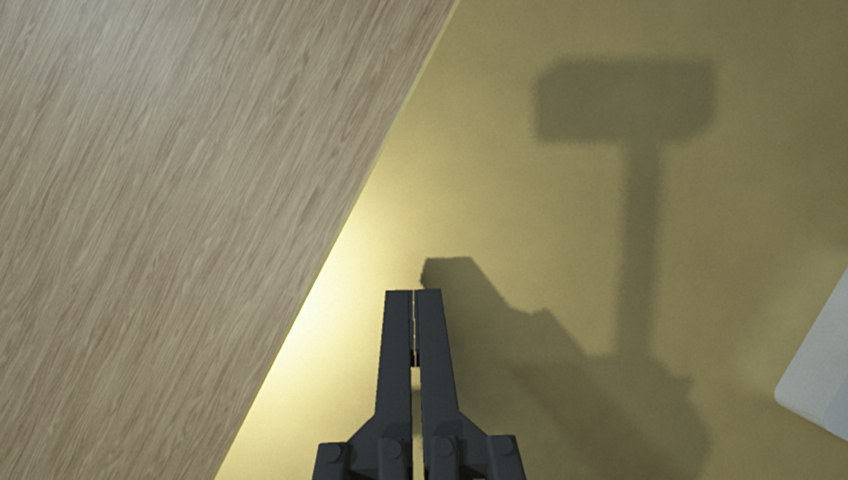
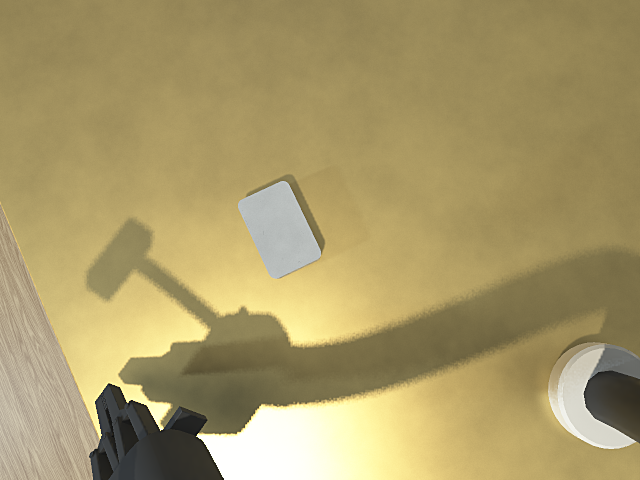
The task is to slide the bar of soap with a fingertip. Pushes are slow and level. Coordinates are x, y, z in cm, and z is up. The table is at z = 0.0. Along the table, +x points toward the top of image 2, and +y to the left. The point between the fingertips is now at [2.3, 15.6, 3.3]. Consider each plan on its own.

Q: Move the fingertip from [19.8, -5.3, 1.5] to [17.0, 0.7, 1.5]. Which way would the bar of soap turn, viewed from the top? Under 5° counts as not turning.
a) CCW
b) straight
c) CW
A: b

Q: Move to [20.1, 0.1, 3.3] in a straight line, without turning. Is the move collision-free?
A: Yes.
